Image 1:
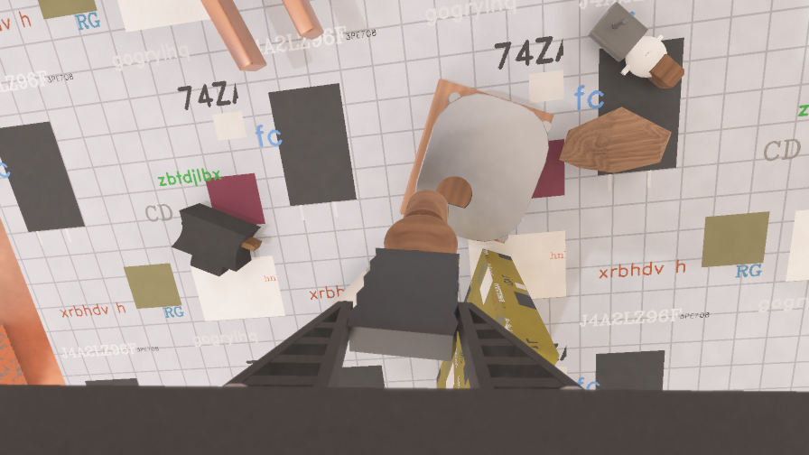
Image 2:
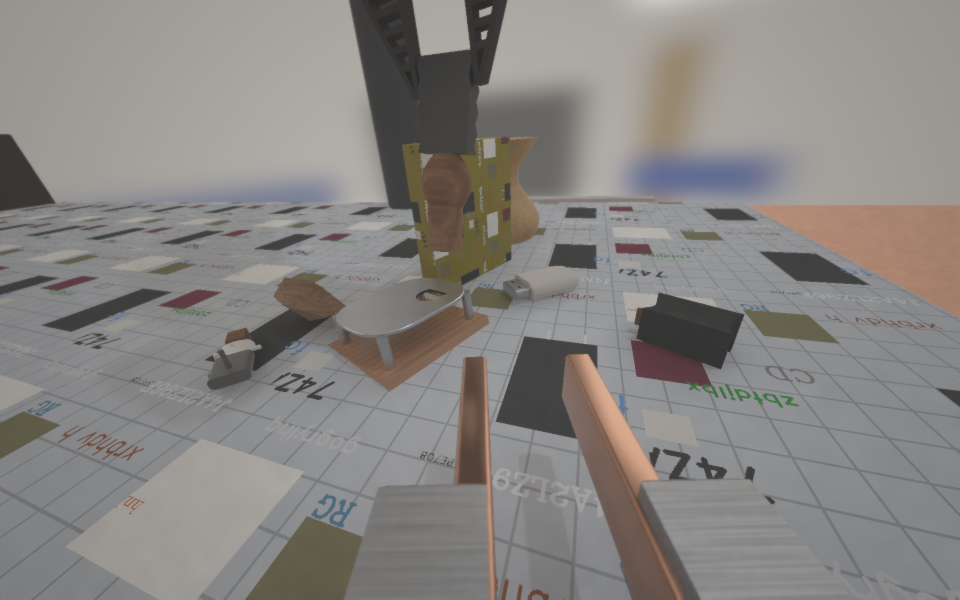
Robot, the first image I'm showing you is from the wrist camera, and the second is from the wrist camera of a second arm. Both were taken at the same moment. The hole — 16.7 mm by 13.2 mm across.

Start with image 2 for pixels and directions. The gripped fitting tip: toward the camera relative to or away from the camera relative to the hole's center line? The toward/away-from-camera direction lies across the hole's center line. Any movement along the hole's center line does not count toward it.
toward
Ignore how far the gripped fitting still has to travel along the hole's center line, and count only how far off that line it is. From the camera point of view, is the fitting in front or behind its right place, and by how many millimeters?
In front, 7.3 mm
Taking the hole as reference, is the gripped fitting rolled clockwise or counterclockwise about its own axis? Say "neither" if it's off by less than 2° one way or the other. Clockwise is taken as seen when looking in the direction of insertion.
counterclockwise
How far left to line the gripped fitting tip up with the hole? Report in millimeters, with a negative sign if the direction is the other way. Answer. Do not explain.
10.8
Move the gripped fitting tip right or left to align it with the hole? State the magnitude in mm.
left, 10.8 mm
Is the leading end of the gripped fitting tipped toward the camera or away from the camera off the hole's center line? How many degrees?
toward, 3.1°
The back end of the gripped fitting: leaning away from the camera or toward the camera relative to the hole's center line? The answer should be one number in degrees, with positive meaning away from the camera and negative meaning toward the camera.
3.1
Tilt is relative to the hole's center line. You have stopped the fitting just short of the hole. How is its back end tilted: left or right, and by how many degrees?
Right, 11.2°
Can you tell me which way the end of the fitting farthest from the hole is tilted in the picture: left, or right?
Right
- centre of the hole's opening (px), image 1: (453, 194)
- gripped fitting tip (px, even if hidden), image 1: (428, 208)
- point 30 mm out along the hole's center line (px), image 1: (462, 210)
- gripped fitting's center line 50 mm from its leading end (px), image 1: (413, 275)
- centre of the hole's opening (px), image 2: (431, 294)
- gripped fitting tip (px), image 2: (444, 248)
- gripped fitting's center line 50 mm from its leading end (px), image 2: (447, 134)
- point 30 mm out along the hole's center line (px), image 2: (420, 239)
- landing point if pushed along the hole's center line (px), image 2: (452, 295)
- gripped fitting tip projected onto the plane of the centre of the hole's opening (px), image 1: (425, 195)
